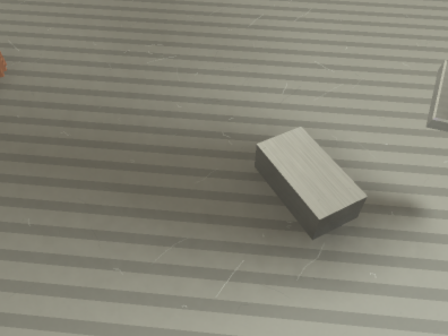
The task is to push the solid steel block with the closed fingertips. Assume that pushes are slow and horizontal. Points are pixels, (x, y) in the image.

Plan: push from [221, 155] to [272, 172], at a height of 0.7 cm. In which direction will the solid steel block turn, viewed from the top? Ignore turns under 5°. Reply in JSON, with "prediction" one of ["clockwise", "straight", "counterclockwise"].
{"prediction": "clockwise"}
